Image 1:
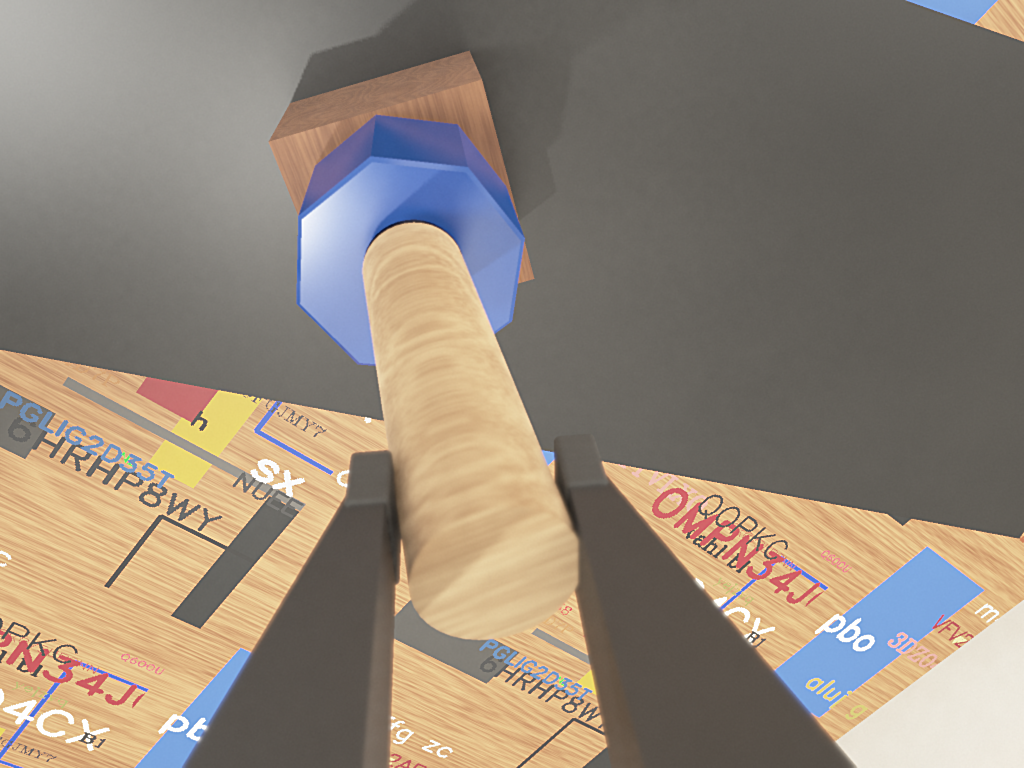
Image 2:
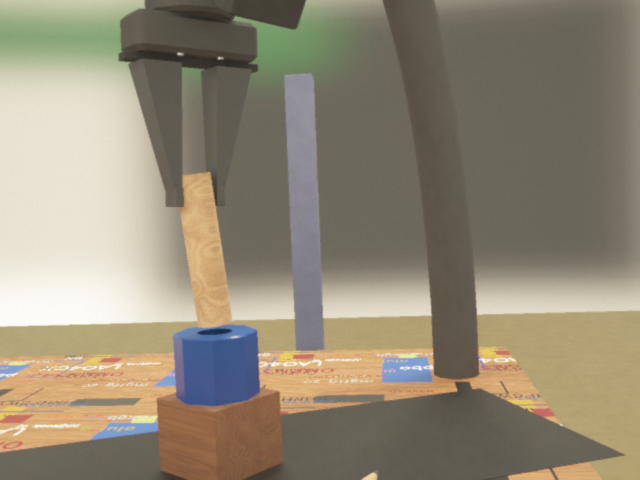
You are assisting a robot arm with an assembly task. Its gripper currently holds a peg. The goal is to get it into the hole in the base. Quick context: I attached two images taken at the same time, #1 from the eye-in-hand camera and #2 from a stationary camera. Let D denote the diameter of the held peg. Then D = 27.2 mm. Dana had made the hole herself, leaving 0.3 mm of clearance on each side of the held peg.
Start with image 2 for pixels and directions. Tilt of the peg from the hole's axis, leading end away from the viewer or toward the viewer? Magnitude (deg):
1° away

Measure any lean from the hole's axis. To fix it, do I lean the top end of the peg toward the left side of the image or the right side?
Right side

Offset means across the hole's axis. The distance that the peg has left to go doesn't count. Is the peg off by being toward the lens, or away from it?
Toward the lens, 1.6 mm.

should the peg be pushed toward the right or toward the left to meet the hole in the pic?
toward the left

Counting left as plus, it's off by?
-0.8 mm
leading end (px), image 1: [413, 270]
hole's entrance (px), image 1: [413, 267]
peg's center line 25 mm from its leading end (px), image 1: [424, 311]
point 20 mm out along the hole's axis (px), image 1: [414, 296]
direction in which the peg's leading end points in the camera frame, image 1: [-0.21, -0.51, 0.84]
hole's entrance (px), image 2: [214, 331]
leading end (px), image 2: [215, 323]
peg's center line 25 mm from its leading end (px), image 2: [210, 292]
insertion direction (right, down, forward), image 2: [0.04, 1.00, 0.06]
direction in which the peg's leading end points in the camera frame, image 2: [0.14, 0.99, 0.09]
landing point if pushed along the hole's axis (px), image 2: [215, 332]
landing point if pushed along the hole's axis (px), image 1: [413, 261]
